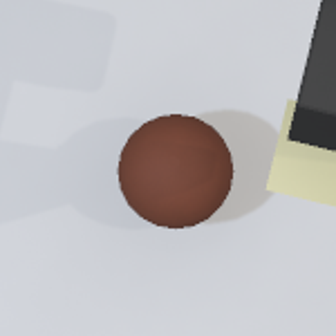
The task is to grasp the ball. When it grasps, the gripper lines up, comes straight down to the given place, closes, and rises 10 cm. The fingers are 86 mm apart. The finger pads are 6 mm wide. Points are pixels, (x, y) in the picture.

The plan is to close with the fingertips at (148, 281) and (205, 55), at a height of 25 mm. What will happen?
It's held firmly, and lifts cleanly.
